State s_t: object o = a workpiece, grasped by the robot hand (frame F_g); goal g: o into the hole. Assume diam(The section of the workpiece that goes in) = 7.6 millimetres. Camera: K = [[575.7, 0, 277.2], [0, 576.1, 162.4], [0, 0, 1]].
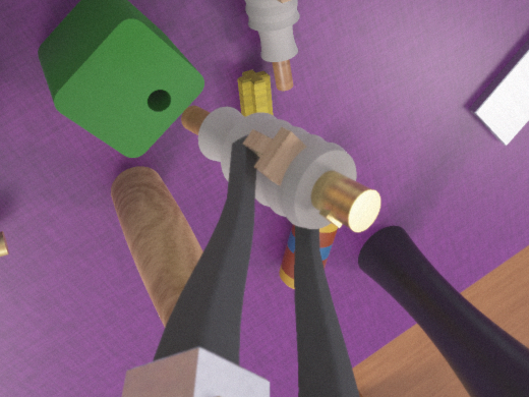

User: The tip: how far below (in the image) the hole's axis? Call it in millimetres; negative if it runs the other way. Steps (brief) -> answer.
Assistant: Tip at (191, 117), hole at (159, 100)
Gap along the axis ≈ 24.8 mm
Pushed straight in, it lands at (167, 85)
Its miss has a component of 13.7 px up in the image
Scale that way ≈ 2.74 px/mm
Offset = 13.7 / 2.74 = 5.0 mm
Answer: -5.0
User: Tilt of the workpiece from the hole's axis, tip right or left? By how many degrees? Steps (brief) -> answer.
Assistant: Tip at (191, 117)
50 mm back along its center line: (301, 176)
If it were straight, that would be at (259, 209)
The difference has a component of 46.4 px right
At about 3.95 px/mm, that's 46.4 / 3.95 = 11.7 mm
Its tail end leans asin(11.7 / 50) = 14° that way, so its tip points left
Answer: left, 14°
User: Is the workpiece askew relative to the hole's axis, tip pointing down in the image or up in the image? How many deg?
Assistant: down, 5°
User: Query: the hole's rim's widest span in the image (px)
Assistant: 24 px
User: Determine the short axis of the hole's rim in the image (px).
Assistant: 21 px
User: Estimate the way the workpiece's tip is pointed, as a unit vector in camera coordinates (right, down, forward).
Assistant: [-0.63, -0.34, 0.70]
